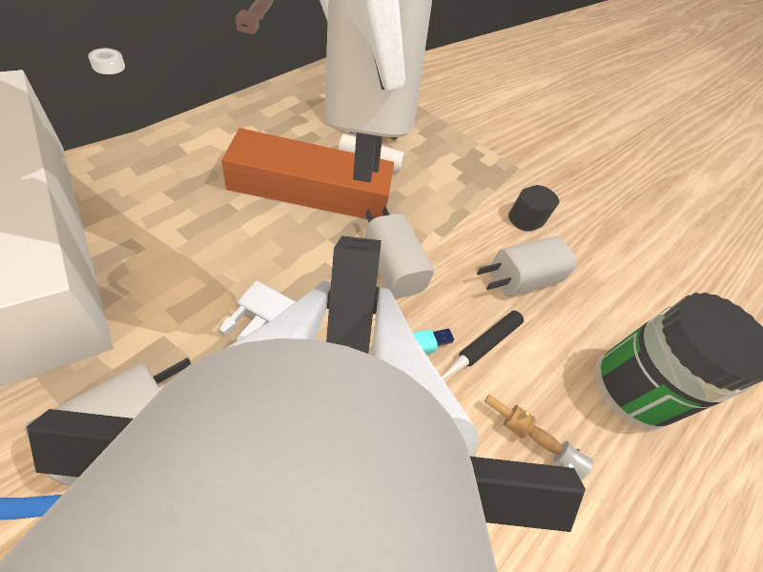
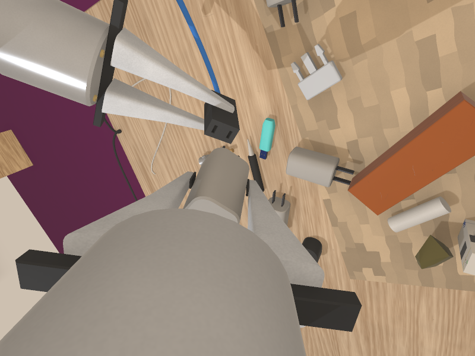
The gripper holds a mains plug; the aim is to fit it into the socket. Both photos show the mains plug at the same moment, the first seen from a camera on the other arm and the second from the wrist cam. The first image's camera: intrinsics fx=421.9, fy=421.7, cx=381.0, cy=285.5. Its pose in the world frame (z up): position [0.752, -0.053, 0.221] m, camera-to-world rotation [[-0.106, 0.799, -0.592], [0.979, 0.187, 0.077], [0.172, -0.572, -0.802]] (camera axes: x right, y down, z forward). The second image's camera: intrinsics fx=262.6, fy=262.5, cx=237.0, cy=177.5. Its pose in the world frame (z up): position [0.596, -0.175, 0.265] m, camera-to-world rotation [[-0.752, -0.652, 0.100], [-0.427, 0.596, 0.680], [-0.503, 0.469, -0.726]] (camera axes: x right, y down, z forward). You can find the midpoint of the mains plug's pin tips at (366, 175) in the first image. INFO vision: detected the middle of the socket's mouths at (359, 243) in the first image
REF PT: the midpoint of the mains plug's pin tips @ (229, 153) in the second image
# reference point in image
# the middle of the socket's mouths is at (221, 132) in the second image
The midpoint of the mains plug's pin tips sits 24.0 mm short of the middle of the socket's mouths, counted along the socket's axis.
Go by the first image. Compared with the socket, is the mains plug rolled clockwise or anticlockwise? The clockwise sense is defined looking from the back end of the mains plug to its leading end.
Clockwise

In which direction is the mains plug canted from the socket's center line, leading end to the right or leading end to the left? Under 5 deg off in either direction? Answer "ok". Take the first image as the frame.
ok

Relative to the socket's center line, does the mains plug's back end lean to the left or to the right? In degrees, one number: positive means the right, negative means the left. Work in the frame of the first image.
0

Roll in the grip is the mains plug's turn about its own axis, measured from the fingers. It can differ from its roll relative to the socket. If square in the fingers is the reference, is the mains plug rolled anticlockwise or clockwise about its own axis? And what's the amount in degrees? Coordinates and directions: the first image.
29 deg clockwise

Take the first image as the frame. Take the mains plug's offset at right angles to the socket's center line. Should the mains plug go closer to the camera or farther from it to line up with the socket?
Closer

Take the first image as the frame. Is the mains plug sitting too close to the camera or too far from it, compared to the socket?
Too far

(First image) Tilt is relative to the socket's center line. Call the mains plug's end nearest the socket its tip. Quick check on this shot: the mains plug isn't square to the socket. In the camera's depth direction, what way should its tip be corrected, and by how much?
Toward the camera, 15°

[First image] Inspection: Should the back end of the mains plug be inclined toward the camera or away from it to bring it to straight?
The back end should be inclined 15° away from the camera.
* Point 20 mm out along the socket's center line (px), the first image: (364, 188)
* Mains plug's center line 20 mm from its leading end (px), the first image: (371, 117)
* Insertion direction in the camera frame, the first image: [-0.11, 0.95, 0.29]
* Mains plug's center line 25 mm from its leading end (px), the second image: (223, 174)
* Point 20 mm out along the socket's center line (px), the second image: (223, 148)
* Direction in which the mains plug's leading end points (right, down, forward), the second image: [0.14, -0.62, 0.77]
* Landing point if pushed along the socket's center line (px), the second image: (227, 133)
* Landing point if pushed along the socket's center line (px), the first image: (359, 241)
